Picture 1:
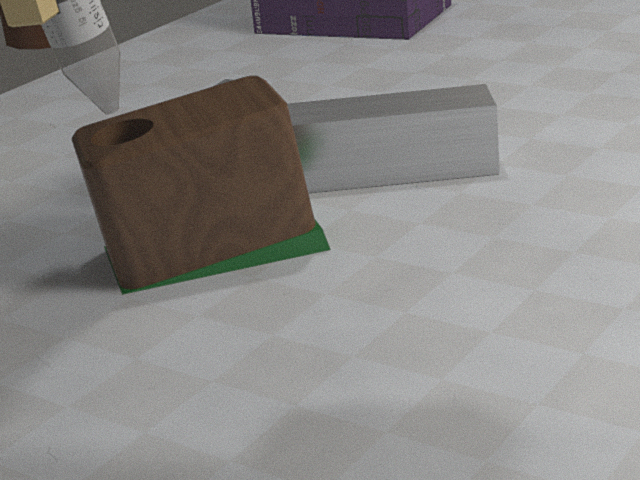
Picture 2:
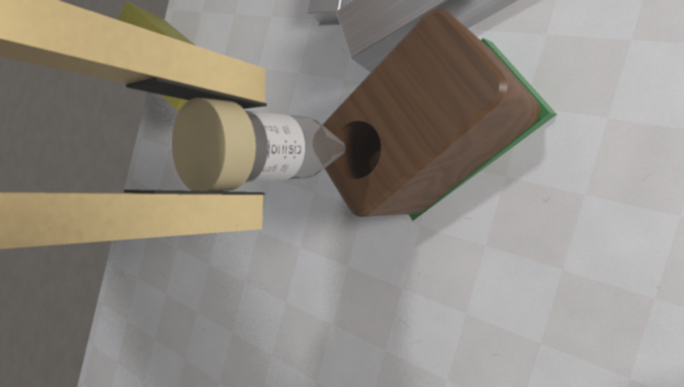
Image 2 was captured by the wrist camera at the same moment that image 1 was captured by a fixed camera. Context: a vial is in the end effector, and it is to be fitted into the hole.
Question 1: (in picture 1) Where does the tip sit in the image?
(111, 110)
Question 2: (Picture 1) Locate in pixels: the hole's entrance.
(122, 131)
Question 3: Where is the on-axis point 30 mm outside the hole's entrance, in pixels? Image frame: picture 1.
(99, 57)
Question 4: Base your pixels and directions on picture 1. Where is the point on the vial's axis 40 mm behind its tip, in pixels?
(70, 12)
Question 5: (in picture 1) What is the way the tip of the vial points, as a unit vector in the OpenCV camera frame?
[0.29, 0.83, 0.48]
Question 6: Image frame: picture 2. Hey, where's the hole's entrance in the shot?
(356, 149)
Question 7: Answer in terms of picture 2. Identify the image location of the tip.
(339, 148)
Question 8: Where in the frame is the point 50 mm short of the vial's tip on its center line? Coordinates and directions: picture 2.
(237, 146)
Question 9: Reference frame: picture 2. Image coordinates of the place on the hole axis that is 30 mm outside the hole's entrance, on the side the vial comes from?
(309, 142)
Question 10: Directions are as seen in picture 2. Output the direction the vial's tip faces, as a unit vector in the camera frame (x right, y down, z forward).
[0.63, -0.07, 0.77]
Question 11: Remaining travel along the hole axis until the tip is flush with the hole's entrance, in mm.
9 mm
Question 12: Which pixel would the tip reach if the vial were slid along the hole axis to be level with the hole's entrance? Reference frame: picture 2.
(352, 150)
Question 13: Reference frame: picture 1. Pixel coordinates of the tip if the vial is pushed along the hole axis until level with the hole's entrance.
(118, 132)
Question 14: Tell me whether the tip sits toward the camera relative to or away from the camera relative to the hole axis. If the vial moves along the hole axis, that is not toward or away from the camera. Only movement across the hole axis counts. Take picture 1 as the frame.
away
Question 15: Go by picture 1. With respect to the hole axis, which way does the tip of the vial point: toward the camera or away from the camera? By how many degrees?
away, 1.8°
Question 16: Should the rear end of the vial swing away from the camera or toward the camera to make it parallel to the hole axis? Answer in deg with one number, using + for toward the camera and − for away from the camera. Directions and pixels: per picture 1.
-1.8
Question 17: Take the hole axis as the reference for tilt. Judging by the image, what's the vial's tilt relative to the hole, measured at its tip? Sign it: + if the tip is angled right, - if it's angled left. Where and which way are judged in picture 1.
5.5°
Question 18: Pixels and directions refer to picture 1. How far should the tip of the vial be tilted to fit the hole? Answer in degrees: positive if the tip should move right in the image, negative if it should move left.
-5.5°
